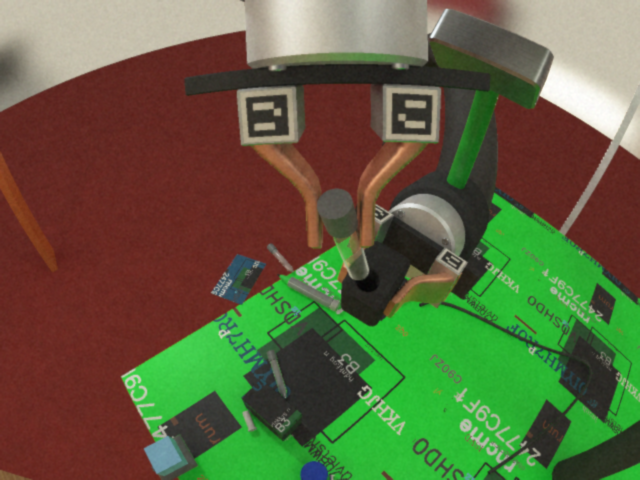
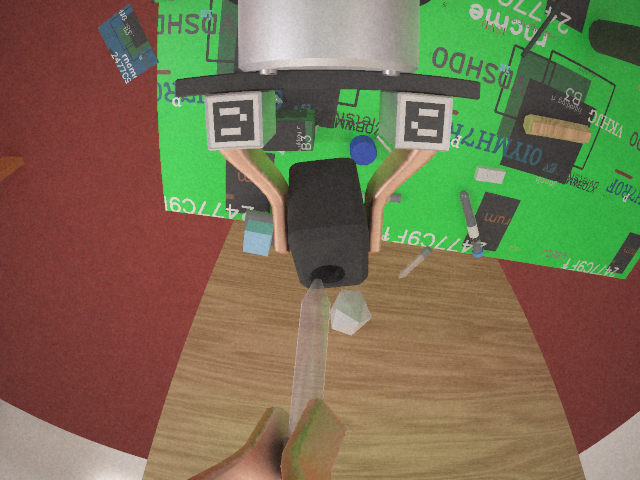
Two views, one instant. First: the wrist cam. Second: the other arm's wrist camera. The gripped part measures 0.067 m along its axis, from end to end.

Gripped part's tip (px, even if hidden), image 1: x=360, y=277
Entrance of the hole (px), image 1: x=368, y=280
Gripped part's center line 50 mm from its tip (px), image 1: x=343, y=228
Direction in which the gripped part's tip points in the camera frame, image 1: [0.23, 0.43, 0.87]
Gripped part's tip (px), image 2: x=318, y=279
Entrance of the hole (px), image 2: x=328, y=276
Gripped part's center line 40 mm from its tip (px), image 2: x=307, y=396
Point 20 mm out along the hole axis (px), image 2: x=332, y=329
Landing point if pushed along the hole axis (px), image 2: x=317, y=278
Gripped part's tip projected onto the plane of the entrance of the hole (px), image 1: x=360, y=277
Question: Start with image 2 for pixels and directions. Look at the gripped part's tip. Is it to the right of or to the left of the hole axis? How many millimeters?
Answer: Left, 3.7 mm
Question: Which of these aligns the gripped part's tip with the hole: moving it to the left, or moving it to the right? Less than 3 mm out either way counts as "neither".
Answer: Right
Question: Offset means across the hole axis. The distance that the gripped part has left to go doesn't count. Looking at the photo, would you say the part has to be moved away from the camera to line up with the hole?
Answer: No
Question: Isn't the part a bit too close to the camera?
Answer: No
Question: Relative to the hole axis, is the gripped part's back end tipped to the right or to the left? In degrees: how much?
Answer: Left, 8°
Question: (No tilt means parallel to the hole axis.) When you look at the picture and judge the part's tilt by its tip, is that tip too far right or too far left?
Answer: The tip is too far right.
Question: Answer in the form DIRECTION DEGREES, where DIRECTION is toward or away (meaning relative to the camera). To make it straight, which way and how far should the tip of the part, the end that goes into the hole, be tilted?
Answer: away 8
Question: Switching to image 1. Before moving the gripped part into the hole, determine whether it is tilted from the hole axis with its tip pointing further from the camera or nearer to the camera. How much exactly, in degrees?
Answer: Further, 4°
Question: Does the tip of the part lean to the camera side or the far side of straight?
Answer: It leans to the far side, by 4°.
